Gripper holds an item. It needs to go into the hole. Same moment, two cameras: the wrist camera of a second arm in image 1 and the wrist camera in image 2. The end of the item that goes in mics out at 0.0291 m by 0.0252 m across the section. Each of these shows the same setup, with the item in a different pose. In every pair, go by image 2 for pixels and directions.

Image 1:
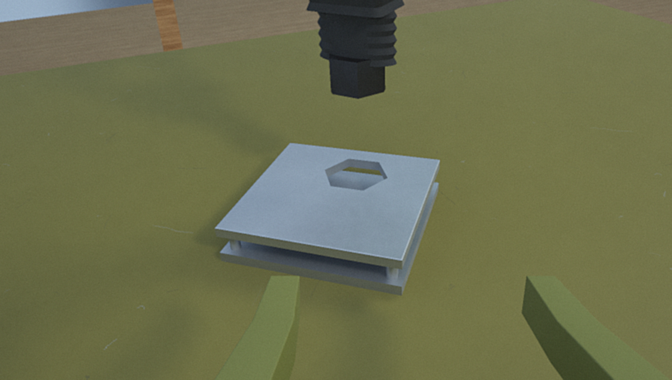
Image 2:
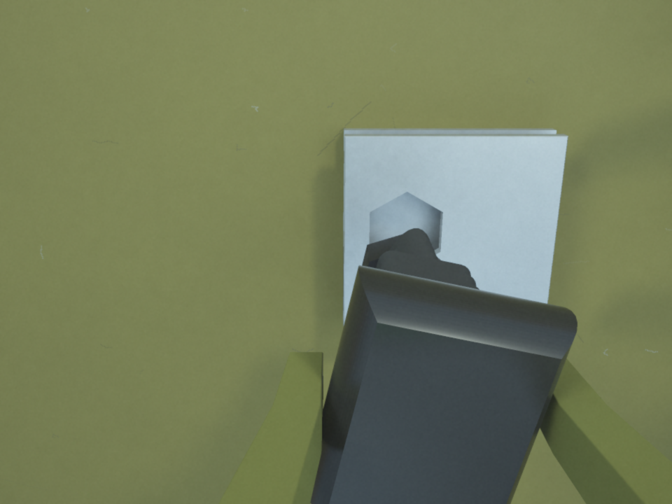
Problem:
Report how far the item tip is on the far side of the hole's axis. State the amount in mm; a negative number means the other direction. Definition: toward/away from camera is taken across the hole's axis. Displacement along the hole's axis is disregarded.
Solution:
-3
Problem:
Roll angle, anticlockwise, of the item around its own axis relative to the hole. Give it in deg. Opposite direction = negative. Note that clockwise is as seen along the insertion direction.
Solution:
-12.3
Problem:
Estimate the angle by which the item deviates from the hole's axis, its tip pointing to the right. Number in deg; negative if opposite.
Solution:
0.0
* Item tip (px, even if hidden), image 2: (398,270)
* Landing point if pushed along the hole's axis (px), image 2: (388,230)

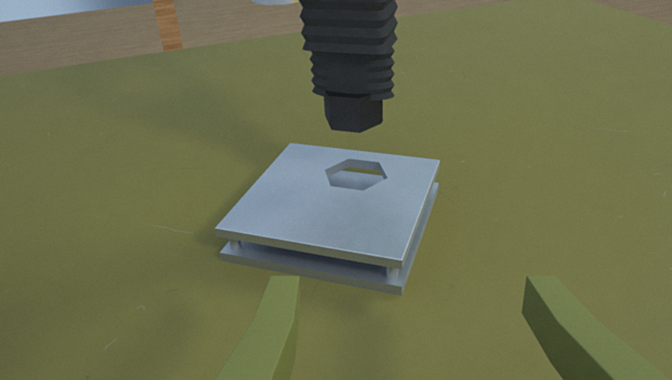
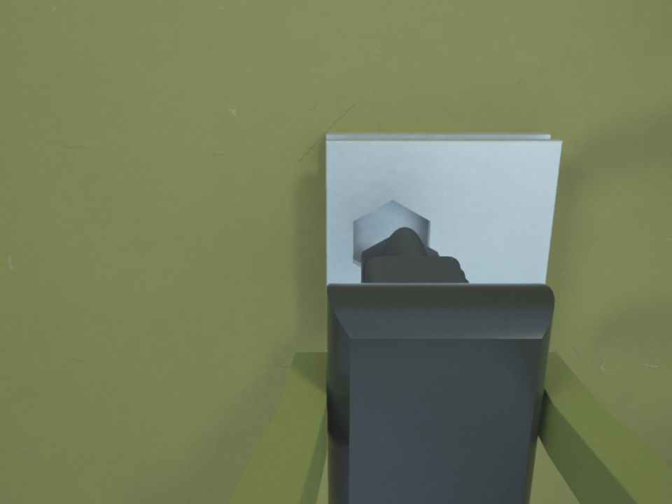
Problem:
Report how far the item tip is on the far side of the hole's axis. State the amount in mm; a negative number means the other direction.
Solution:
0
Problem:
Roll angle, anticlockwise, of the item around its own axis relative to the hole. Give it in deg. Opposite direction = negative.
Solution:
0.0
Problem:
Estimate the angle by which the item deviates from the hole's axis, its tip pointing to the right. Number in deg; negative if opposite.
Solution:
0.0
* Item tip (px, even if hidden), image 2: (398,270)
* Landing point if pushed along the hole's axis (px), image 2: (391,242)

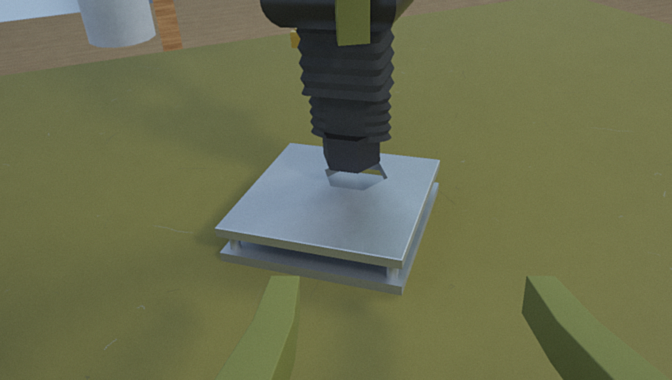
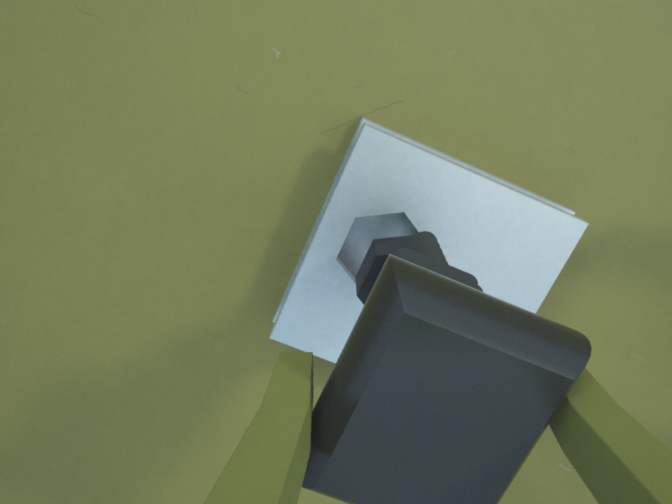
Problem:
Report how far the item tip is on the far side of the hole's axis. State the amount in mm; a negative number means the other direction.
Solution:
3
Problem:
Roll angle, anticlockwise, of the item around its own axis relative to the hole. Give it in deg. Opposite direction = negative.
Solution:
0.1
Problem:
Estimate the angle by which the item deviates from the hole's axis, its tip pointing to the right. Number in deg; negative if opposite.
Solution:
0.0
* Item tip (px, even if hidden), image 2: (398,270)
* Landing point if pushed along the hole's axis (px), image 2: (395,259)

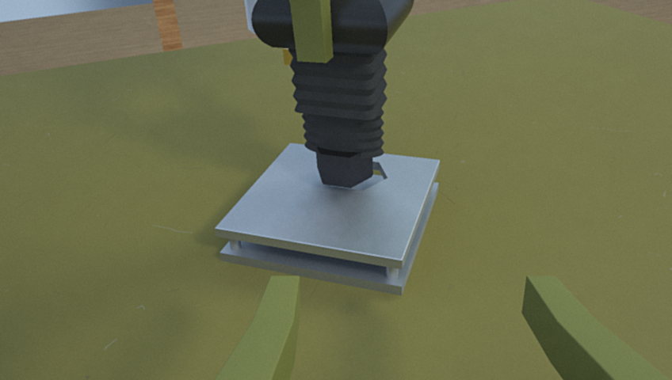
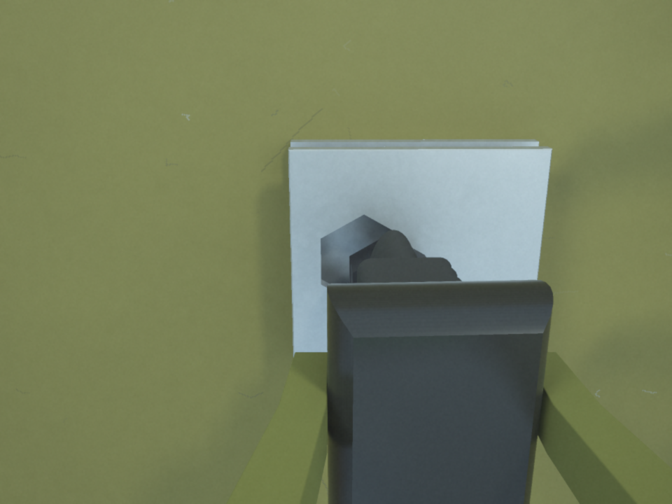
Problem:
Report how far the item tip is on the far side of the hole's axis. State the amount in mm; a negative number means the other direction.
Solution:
5
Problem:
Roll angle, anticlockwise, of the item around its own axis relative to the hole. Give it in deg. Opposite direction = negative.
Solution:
0.0
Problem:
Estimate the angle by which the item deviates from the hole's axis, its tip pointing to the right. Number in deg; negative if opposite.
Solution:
-2.2
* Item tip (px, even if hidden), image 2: (386,274)
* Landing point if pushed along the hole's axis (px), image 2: (385,270)

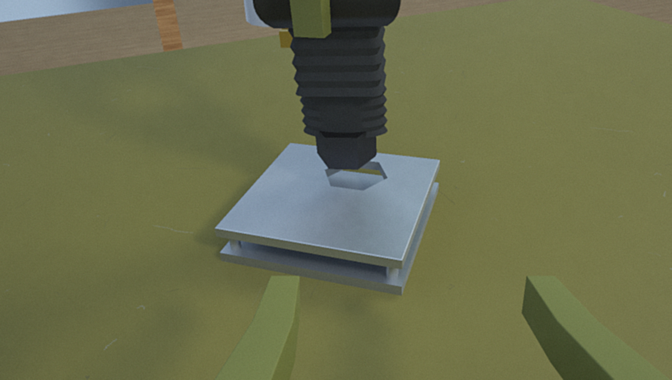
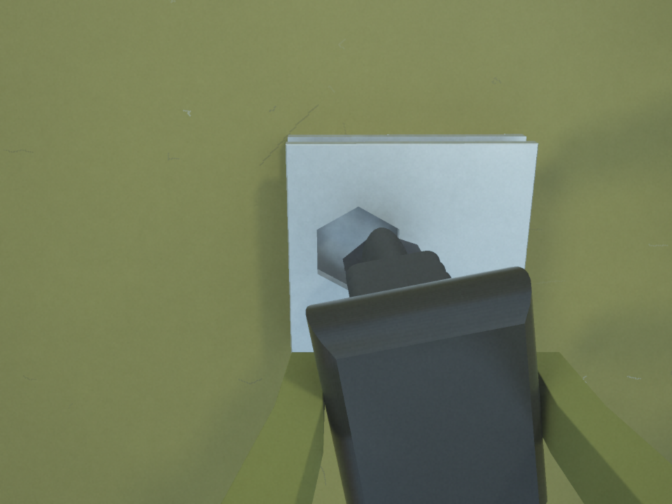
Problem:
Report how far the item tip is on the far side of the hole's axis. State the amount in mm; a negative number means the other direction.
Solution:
3
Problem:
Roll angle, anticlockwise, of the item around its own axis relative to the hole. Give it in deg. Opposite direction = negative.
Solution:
10.0
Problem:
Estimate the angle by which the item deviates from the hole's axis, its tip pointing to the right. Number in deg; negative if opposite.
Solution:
-2.7
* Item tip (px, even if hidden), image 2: (382,270)
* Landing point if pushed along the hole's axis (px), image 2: (379,255)

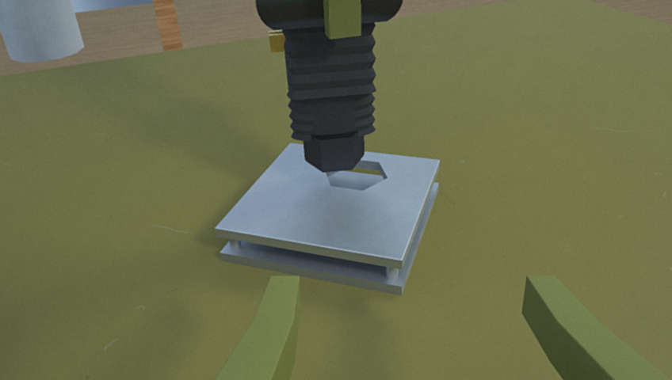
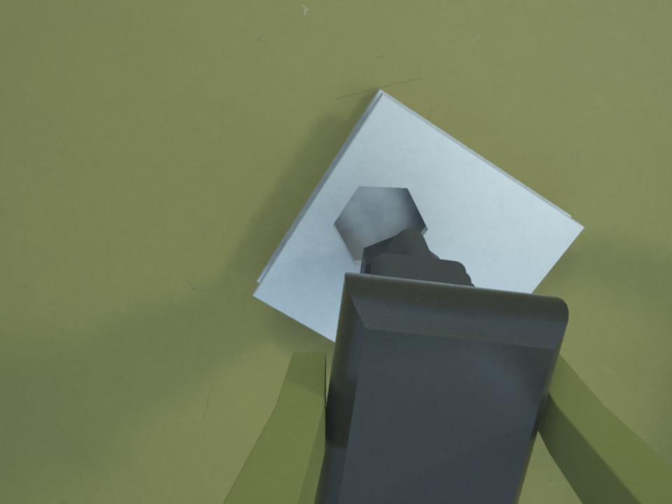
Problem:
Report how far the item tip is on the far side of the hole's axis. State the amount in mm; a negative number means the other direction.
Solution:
12
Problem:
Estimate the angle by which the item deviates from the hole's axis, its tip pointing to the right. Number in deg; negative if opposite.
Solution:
-0.2
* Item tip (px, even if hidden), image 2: (397,271)
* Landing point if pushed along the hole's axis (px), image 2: (394,257)
